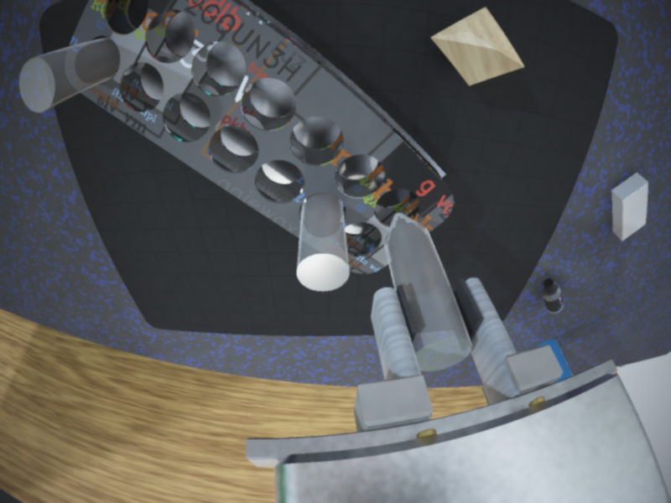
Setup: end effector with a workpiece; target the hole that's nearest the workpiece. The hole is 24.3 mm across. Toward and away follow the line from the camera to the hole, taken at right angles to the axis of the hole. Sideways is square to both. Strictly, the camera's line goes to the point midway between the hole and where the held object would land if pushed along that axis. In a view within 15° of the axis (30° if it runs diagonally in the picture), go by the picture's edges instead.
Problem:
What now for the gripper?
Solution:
It's lined up and straight, so push it straight in.

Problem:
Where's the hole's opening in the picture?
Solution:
(397, 209)

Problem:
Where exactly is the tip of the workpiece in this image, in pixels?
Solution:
(398, 217)

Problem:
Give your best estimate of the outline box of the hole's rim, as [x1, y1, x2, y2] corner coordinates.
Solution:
[374, 188, 419, 227]

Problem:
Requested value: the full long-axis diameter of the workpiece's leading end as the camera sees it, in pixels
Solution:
10 px

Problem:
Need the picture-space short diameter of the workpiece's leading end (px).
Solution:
8 px

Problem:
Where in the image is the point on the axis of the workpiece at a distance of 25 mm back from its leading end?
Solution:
(409, 249)

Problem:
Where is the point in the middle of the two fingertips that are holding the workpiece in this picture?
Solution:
(426, 298)

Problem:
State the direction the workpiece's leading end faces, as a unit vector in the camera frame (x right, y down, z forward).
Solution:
[-0.04, -0.64, 0.77]

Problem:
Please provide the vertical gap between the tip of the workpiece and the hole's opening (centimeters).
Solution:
0.62 cm

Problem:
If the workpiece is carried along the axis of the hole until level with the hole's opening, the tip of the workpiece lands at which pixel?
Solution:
(396, 210)

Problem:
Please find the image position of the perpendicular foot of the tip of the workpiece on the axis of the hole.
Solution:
(399, 215)

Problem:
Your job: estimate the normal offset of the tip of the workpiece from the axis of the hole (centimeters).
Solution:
0.09 cm
